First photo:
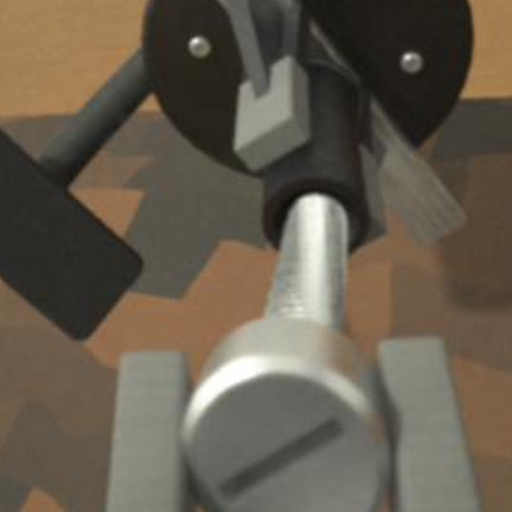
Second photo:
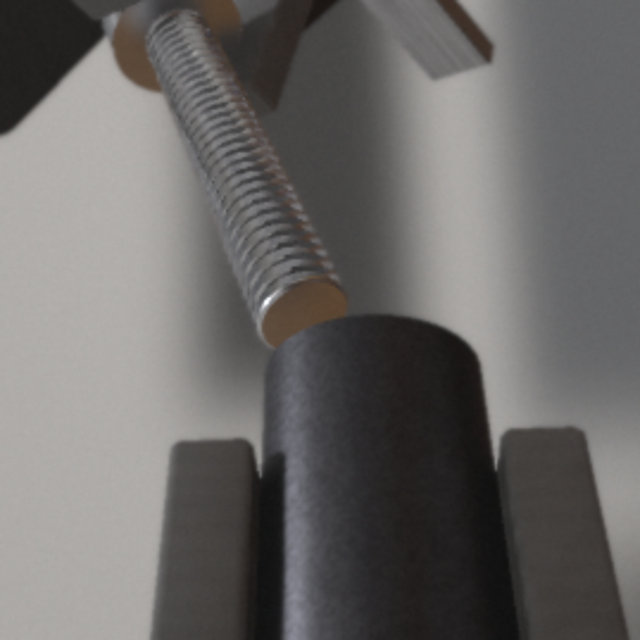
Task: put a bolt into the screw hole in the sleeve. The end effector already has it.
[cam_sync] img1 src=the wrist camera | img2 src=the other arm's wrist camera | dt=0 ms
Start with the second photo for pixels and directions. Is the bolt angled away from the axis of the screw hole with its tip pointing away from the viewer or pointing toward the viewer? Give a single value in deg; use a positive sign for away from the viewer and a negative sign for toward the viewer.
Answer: -9
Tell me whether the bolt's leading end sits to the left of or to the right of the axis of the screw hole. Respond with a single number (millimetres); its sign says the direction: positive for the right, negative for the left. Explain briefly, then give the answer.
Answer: Tip at (304, 317), screw hole at (372, 377)
Gap along the axis ≈ 9.6 mm
Pushed straight in, it lands at (304, 407)
Its miss has a component of 69.2 px to the left
Scale that way ≈ 10.95 px/mm
Offset = 69.2 / 10.95 = 6.3 mm
Final answer: -6.3
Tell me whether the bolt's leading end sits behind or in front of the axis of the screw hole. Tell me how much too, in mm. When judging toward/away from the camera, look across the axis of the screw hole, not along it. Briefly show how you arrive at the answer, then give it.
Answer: The second photo: tip at (304, 317), screw hole at (372, 377)
The first photo: tip at (317, 222), screw hole at (315, 222)
Let g be the gap along the axis, d the offset away from the second photo's camera, and s the offset to the right in the second photo
s ≈ -6.3 mm
In the second photo it looks 5.9 mm out along the axis: 0.86 g - 0.52 d - 0.02 s = 5.9
In the first photo it looks 0.3 mm across the axis (right is positive): 0.83 d + 0.56 s = 0.3
Solving: g = 9.5 mm, d = 4.6 mm
Final answer: 4.6 mm behind
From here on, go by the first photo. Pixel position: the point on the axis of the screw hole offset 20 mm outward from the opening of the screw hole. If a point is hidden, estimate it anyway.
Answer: (320, 305)
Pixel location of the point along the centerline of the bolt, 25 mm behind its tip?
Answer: (308, 283)
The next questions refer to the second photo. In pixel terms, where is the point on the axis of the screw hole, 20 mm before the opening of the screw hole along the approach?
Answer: (363, 203)
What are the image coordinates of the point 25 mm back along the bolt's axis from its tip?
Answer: (236, 167)
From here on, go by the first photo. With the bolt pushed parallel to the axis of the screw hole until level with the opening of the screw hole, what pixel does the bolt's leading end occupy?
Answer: (315, 186)
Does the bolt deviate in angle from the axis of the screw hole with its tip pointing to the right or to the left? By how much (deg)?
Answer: 4° right
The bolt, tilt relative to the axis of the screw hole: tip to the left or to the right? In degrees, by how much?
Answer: 4° right
